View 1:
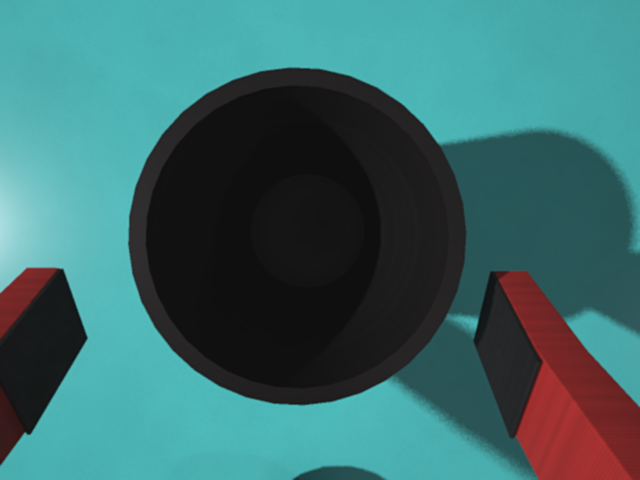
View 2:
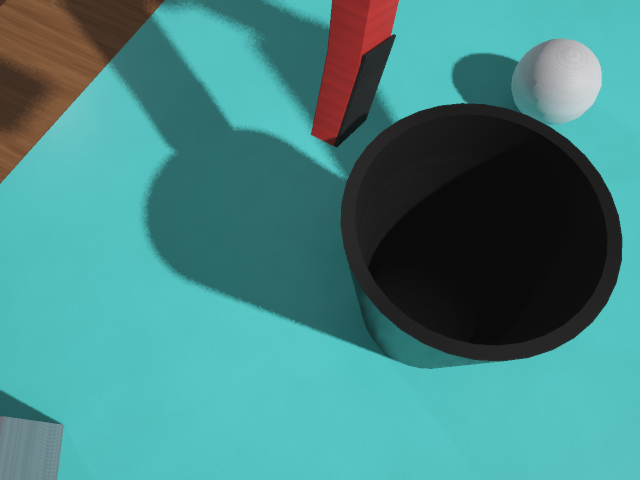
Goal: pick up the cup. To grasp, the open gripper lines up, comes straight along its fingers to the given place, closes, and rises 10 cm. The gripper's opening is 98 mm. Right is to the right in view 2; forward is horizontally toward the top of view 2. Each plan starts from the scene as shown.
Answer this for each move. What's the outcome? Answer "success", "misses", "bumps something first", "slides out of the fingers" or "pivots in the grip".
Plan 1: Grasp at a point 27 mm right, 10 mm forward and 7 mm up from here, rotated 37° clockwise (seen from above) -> misses
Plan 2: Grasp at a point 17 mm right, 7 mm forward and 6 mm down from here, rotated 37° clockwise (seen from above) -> slides out of the fingers
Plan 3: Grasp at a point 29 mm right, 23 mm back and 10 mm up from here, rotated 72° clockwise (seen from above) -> misses
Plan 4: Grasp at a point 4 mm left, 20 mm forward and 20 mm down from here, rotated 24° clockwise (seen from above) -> slides out of the fingers
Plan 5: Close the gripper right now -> success
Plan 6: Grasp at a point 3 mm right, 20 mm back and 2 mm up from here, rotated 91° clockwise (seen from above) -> success
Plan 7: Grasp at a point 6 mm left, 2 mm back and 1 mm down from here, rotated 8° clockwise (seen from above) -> success
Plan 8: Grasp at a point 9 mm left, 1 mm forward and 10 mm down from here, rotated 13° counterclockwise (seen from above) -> success
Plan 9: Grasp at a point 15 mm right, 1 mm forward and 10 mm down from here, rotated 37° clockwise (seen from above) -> slides out of the fingers
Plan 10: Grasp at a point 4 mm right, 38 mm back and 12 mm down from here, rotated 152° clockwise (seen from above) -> slides out of the fingers
